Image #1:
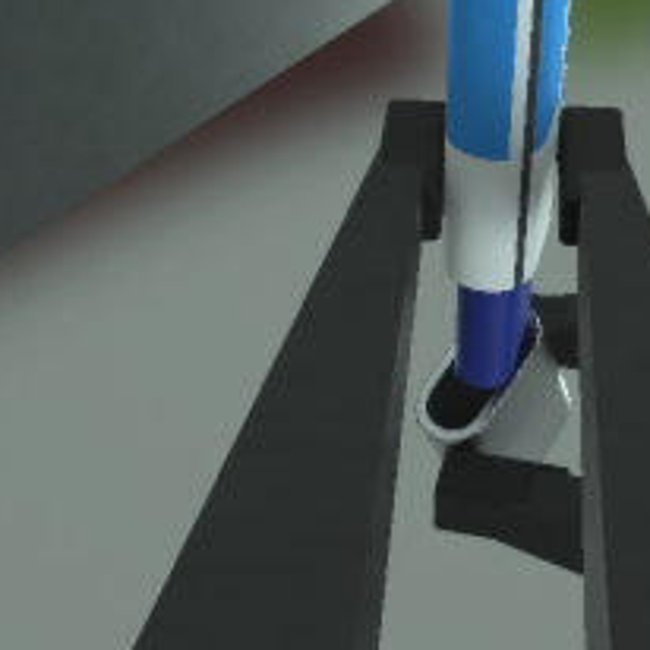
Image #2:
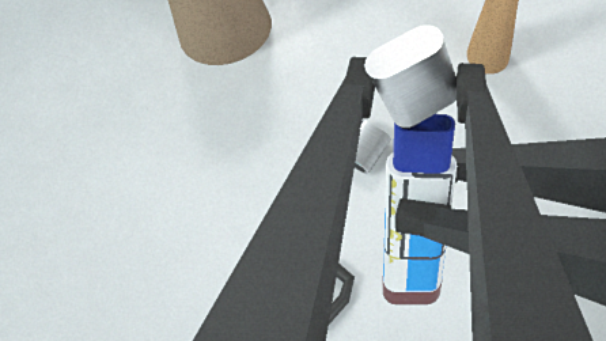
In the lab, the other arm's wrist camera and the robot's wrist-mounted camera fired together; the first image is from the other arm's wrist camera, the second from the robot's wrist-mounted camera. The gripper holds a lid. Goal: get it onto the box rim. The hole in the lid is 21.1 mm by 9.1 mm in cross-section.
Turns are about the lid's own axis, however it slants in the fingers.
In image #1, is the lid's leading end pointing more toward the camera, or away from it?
toward
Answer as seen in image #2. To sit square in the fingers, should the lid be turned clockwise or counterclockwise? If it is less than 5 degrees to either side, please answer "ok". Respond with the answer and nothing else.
clockwise
